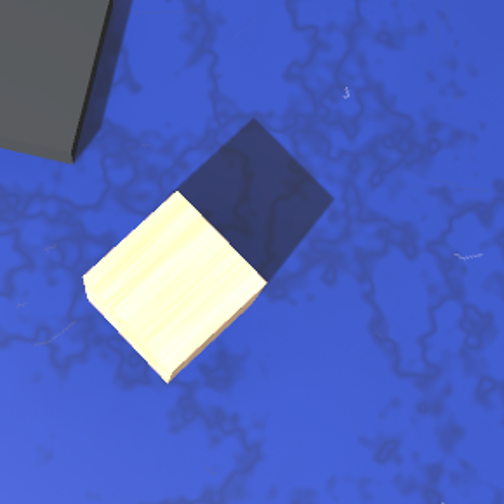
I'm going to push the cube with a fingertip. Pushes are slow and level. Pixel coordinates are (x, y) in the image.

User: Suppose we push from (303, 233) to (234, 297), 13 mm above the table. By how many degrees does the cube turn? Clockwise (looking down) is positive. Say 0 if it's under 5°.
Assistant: 19
